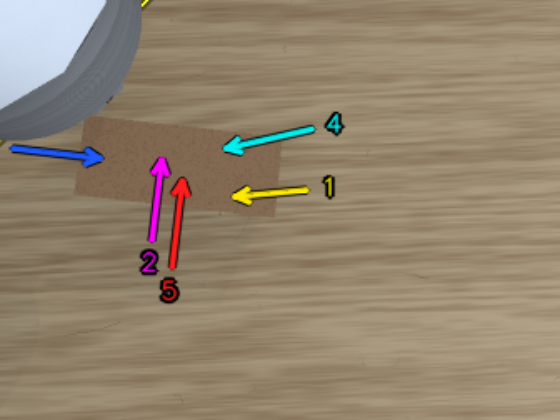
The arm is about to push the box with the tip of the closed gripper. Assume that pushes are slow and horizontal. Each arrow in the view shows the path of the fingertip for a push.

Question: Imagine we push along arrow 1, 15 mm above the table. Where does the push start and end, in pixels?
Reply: From [306, 190] to [235, 196]

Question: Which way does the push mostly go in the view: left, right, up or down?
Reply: left

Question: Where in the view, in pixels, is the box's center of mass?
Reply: [182, 168]

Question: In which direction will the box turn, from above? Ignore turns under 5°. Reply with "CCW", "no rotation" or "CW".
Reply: CW
